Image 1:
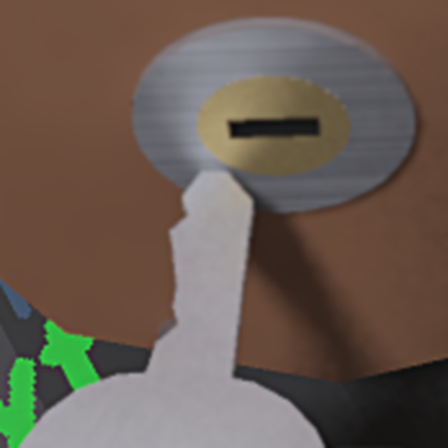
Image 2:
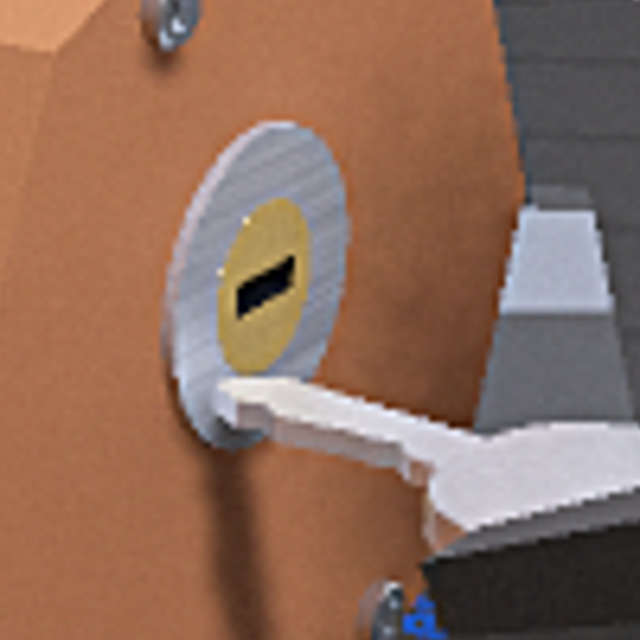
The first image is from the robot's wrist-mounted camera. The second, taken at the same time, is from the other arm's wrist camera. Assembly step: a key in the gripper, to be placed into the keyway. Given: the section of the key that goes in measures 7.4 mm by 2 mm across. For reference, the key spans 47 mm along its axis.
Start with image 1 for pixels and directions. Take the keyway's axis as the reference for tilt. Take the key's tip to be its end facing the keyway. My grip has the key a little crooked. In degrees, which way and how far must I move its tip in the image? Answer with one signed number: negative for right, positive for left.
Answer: 4°
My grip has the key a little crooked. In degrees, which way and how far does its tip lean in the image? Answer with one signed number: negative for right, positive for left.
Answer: -4°
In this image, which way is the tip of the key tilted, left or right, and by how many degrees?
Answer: Right, 4 degrees
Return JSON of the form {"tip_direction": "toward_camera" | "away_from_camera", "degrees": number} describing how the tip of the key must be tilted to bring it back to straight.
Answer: {"tip_direction": "away_from_camera", "degrees": 2}
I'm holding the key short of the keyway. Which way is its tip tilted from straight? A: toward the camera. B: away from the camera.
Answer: A
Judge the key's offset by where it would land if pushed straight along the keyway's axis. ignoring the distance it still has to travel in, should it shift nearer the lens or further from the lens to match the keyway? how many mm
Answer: nearer the lens, 7.1 mm
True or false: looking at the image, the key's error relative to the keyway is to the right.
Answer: False
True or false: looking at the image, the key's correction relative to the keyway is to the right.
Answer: True
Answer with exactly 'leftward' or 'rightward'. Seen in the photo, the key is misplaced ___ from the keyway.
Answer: leftward
